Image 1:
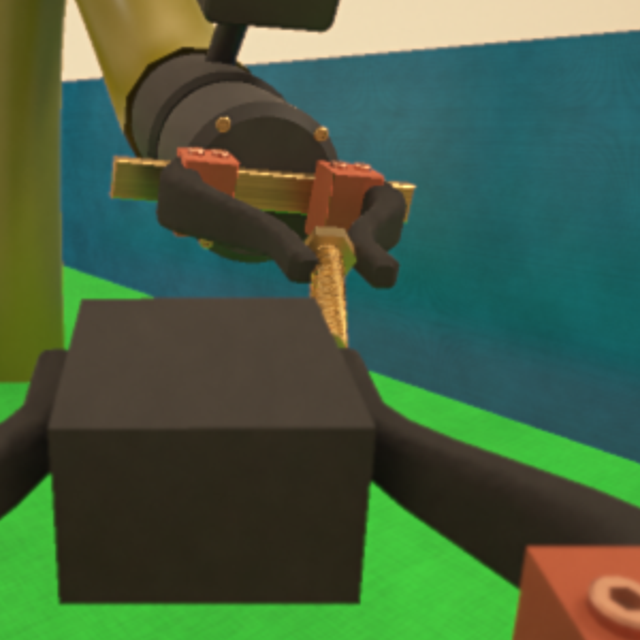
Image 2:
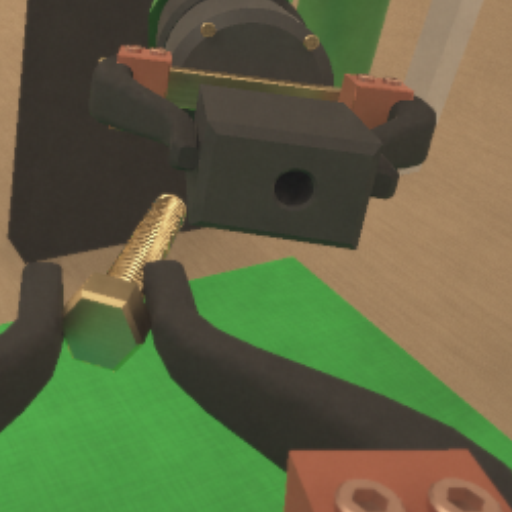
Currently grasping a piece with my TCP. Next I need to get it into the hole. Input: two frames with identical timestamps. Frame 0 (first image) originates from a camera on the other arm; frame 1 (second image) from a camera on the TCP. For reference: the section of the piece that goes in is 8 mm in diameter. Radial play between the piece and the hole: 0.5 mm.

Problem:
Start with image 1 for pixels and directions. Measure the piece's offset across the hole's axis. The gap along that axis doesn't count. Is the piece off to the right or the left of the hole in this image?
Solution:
The right
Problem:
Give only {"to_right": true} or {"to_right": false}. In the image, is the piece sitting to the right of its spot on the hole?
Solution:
{"to_right": true}
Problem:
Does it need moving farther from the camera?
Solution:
No.
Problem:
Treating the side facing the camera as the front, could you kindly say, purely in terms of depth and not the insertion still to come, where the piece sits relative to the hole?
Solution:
Behind it
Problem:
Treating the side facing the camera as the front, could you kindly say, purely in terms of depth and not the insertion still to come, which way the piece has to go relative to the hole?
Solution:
Toward the front
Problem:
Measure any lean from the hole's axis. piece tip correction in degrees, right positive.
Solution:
11.3
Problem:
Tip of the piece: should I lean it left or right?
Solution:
Right.
